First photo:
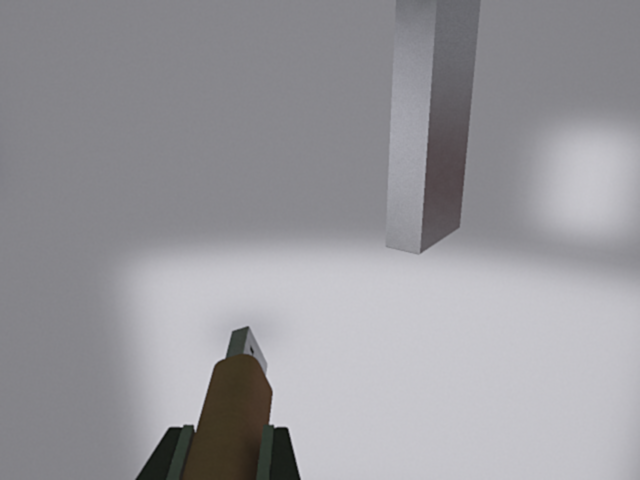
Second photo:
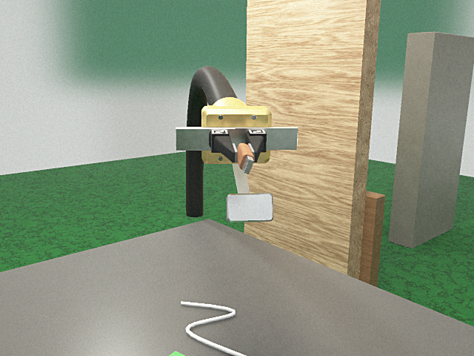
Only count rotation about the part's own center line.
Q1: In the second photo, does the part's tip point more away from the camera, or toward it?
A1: Toward

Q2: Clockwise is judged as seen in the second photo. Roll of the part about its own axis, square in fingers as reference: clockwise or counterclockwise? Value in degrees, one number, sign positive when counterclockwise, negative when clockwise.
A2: -20

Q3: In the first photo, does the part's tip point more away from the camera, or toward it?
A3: Away
